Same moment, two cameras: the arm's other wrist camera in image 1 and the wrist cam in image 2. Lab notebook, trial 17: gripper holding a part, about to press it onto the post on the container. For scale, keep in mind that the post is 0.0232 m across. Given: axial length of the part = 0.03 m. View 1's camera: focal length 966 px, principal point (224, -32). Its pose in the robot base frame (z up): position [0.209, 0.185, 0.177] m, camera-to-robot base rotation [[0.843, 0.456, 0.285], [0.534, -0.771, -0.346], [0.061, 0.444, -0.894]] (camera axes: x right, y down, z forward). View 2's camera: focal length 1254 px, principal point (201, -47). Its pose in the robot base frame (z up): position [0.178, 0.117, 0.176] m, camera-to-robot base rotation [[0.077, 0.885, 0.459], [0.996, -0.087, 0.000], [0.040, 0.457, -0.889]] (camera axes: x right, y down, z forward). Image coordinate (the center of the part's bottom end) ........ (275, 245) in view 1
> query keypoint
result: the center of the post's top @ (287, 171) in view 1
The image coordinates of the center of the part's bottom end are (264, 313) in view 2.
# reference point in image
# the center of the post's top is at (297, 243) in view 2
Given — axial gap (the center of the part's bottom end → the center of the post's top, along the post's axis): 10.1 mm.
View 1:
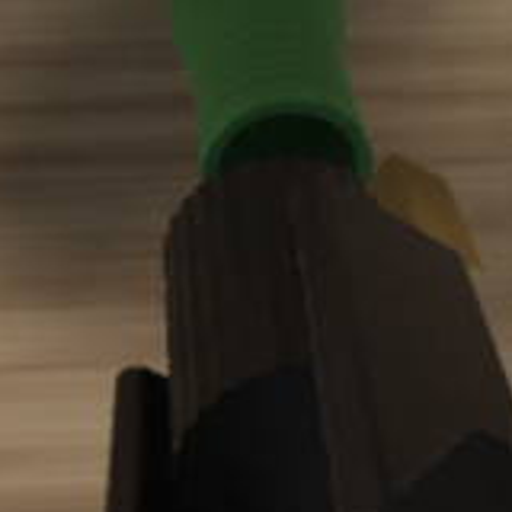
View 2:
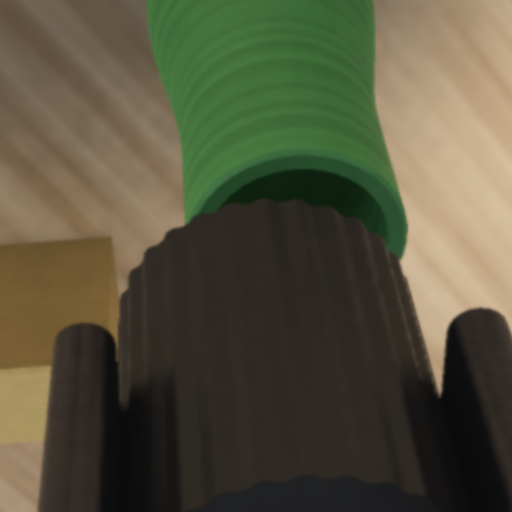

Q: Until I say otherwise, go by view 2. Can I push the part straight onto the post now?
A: Not yet. Move the part 4.2 mm right and 0.7 mm farther from the camera. Then slide it straight on.
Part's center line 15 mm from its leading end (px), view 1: (293, 340)
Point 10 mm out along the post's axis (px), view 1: (297, 223)
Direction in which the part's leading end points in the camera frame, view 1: [-0.09, -0.45, 0.89]
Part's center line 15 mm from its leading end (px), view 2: (281, 440)
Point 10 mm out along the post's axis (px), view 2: (308, 311)
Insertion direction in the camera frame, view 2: [-0.04, -0.46, 0.89]
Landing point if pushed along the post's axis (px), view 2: (256, 243)
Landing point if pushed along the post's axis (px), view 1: (267, 192)

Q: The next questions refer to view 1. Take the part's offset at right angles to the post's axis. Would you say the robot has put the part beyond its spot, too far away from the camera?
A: Yes

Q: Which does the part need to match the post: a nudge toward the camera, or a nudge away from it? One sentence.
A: It needs a nudge toward the camera.

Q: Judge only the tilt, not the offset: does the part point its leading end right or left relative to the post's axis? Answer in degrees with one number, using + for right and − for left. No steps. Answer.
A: -1
